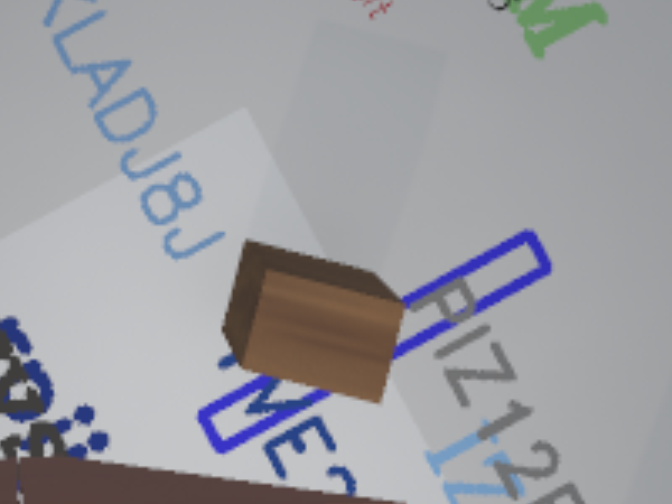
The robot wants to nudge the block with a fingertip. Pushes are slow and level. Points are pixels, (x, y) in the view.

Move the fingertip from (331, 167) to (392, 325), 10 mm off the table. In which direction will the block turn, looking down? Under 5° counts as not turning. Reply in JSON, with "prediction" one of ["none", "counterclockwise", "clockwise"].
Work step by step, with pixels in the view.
In the view, it goes mostly down.
The center of mass is at (309, 318). Projected to the push's height, it's at (307, 314).
The push's line passes right of the center of mass.
Pushing down, right of the center of mass, turns it clockwise.
Answer: {"prediction": "clockwise"}
